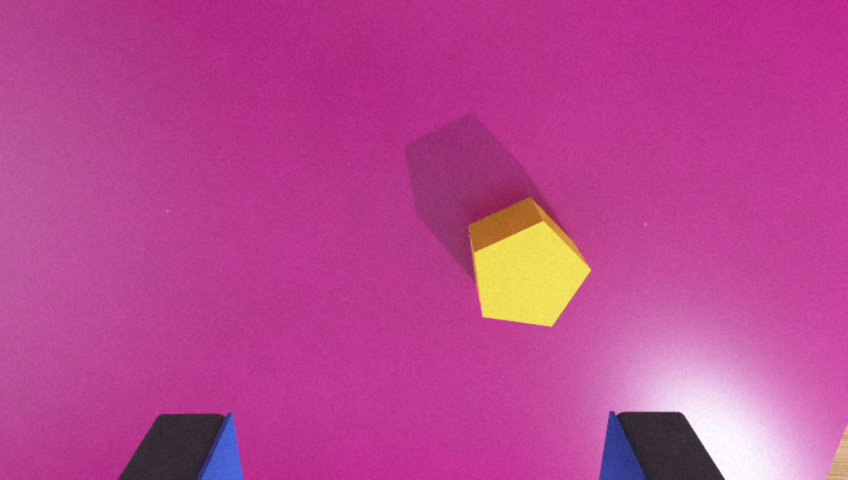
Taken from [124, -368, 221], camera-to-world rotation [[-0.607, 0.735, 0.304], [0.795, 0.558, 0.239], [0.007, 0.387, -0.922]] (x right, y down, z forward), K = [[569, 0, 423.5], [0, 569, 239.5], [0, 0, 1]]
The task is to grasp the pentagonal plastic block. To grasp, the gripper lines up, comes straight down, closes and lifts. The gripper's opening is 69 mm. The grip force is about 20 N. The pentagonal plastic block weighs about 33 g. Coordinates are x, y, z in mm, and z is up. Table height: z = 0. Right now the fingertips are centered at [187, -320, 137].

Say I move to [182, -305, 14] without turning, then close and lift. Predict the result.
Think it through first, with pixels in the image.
Open fingertips: [371, 234] and [547, 233]
Their height above the table: 14 mm
Way in: a finger hits the pentagonal plastic block at [553, 268].
Answer: A finger hits the pentagonal plastic block on the way in.

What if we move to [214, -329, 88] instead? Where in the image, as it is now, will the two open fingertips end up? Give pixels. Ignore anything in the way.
[213, 370] and [461, 369]

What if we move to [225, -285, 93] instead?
[320, 479] and [553, 478]

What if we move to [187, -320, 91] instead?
[290, 326] and [551, 325]

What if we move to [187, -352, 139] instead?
[74, 377] and [473, 375]

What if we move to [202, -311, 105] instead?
[279, 414] and [550, 413]

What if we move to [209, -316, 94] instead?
[256, 395] and [509, 394]
